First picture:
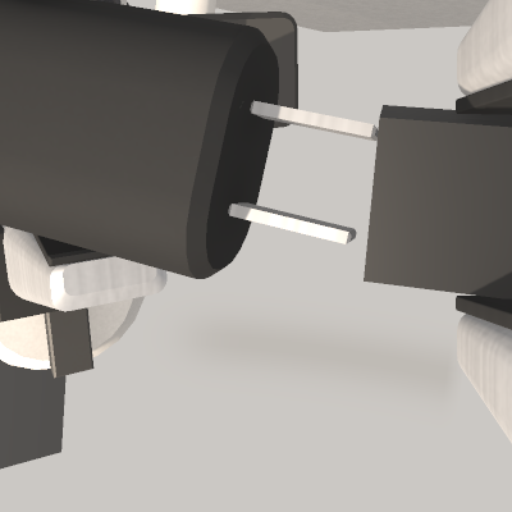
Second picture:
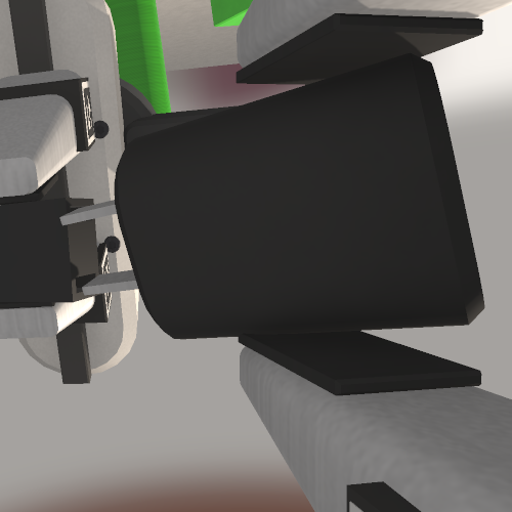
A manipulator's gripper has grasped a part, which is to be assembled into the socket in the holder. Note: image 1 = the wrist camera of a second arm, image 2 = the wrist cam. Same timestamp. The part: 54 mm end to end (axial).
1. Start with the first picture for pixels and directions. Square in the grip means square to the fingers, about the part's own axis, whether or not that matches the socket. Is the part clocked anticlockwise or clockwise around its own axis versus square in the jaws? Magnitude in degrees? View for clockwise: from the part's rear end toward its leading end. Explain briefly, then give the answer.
Across its leading end, its midline runs from (352, 243) to (378, 127)
Square in the fingers, that would run from (354, 240) to (377, 128)
So it's rolled about 14° anticlockwise
Answer: 14° anticlockwise
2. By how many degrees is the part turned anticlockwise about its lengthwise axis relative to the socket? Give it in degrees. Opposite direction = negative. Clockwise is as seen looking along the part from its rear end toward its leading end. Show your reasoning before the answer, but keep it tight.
Across its leading end, its midline runs from (352, 243) to (378, 127)
Matched to the socket, that would run from (354, 240) to (377, 128)
So it's rolled about 14° anticlockwise
Answer: 14
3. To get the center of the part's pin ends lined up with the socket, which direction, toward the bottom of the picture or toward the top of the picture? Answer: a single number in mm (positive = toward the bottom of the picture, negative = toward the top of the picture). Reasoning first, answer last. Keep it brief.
Leading end at (365, 185), socket at (373, 190)
Gap along the axis ≈ 1.1 mm
Pushed straight in, it lands at (374, 186)
Its miss has a component of 3.9 px toward the top of the picture
Scale that way ≈ 8.54 px/mm
Offset = 3.9 / 8.54 = 0.5 mm
Answer: 0.5
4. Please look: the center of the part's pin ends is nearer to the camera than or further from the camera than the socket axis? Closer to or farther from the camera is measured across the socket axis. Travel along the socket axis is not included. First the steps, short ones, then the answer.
The first picture: leading end at (365, 185), socket at (373, 190)
The second picture: leading end at (80, 251), socket at (83, 248)
Let g be the gap along the axis, d the offset away from the first picture's camera, and s the offset downward in the first picture
s ≈ -0.5 mm
In the first picture it looks 1.0 mm out along the axis: 1.0 g - 0.02 d = 1.0
In the second picture it looks -0.7 mm out along the axis: 0.87 g - 0.47 d + 0.14 s = -0.7
Solving: g = 1.1 mm, d = 3.3 mm
Answer: further
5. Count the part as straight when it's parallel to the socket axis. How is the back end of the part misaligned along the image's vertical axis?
Tilted up
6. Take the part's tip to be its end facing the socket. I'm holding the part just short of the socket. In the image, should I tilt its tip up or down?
Up
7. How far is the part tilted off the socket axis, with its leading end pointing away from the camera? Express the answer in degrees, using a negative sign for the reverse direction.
-3
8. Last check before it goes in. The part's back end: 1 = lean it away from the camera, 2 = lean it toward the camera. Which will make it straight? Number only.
2
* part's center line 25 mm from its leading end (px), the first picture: (175, 143)
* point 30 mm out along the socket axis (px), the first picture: (128, 166)
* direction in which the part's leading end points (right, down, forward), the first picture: [0.94, 0.23, -0.25]
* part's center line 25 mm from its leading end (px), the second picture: (216, 226)
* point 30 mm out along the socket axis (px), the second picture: (254, 238)
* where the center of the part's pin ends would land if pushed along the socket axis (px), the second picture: (74, 251)
